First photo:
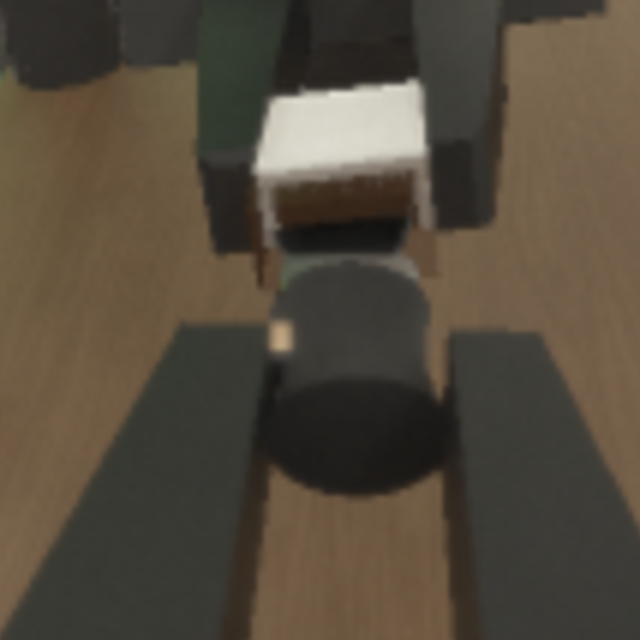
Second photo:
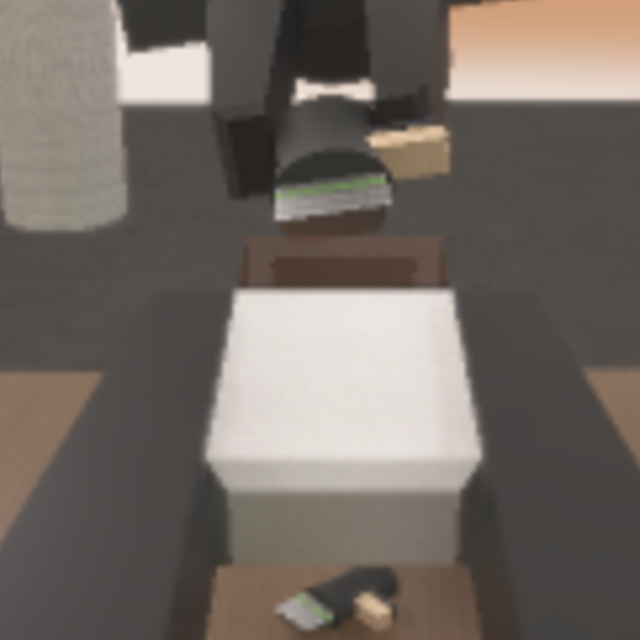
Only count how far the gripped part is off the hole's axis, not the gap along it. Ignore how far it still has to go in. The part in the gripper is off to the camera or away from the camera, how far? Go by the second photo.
To the camera, 1.6 mm.
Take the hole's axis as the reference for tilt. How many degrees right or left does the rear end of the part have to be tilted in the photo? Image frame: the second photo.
3° right.
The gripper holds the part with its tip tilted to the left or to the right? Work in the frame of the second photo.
The tip is tilted to the right.
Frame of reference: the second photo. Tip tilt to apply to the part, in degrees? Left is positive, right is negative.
+3°
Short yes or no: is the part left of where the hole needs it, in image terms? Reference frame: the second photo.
Yes
